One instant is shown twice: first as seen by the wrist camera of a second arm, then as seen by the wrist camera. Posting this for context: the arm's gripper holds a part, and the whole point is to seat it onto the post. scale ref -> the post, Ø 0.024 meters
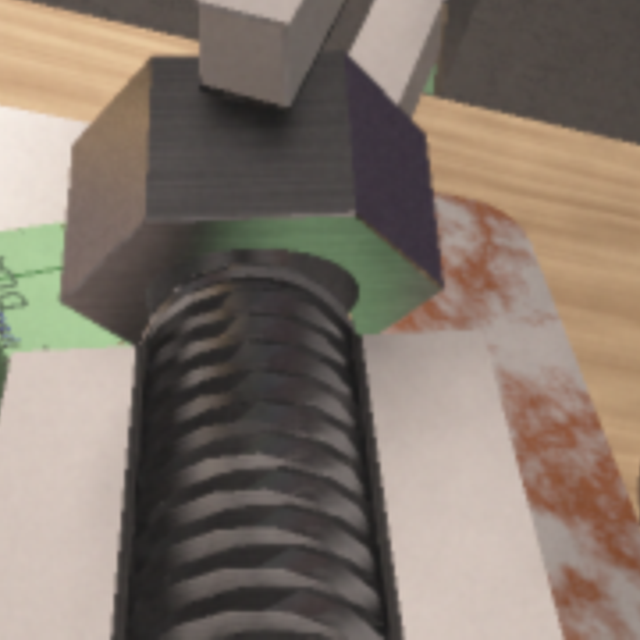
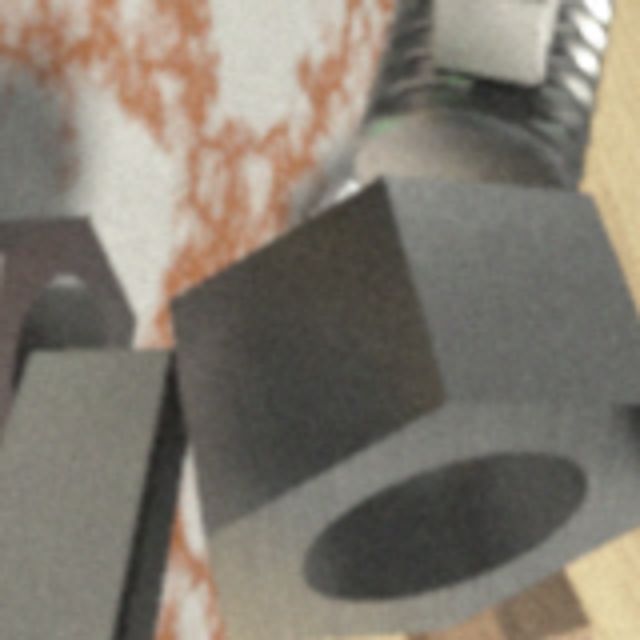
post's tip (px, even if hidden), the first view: (249, 352)
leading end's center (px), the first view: (252, 297)
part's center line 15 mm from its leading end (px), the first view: (250, 178)
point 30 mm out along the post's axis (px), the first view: (244, 185)
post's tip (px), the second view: (462, 189)
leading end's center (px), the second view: (388, 307)
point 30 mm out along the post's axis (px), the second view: (389, 497)
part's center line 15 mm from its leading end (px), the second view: (430, 466)
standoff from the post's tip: 13.8 mm
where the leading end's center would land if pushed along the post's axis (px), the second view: (421, 179)
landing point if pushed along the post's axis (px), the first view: (255, 383)
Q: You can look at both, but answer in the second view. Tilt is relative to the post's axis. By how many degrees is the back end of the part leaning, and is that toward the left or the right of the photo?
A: 27°, toward the right.
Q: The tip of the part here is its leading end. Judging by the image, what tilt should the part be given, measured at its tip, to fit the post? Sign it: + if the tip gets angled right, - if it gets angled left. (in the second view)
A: 27°
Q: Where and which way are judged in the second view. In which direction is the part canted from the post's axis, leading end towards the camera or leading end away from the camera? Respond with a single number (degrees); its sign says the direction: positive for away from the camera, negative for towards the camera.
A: 5
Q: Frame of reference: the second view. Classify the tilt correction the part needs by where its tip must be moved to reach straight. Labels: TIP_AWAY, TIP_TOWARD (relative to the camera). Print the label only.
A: TIP_TOWARD
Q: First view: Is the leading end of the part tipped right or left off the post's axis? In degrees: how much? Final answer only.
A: 1 degree left
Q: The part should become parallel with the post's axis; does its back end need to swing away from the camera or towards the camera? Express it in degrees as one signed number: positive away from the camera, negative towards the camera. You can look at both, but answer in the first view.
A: 28
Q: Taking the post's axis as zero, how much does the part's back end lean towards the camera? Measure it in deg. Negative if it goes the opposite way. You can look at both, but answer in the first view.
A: 28
